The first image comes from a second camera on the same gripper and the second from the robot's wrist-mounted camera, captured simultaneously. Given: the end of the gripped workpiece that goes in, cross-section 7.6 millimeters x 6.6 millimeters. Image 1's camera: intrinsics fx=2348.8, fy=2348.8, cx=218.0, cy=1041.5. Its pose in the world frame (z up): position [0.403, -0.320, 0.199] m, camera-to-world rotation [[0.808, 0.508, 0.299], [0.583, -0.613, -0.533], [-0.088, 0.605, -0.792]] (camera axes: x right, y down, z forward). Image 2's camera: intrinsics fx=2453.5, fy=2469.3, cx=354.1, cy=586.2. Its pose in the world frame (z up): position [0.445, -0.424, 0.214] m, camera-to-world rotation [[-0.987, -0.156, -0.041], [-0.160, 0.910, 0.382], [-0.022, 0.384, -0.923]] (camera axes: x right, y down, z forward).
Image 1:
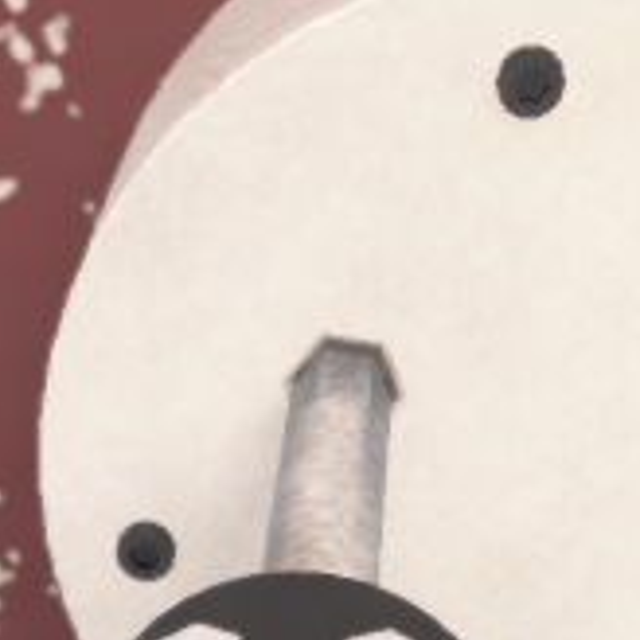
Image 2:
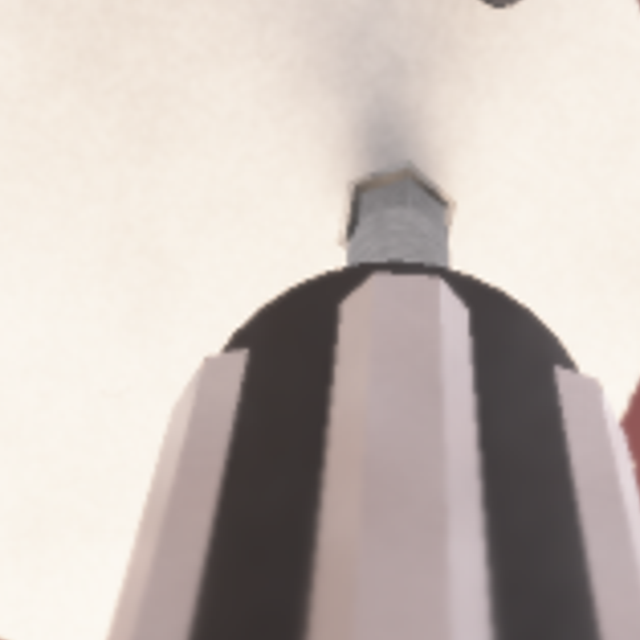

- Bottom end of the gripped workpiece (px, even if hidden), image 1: (341, 393)
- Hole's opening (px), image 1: (344, 392)
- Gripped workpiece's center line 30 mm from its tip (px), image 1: (320, 573)
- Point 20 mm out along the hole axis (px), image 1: (331, 505)
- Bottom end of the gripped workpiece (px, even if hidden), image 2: (399, 224)
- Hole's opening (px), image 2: (396, 222)
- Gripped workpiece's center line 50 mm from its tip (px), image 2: (394, 443)
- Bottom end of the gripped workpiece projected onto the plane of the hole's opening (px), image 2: (399, 222)
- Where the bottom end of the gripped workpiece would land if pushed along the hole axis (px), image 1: (342, 390)
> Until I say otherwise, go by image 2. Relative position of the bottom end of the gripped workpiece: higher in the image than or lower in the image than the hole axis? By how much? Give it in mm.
0.0 mm
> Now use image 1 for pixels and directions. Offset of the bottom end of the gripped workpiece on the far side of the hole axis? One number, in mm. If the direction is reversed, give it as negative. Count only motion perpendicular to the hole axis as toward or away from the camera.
-0.1
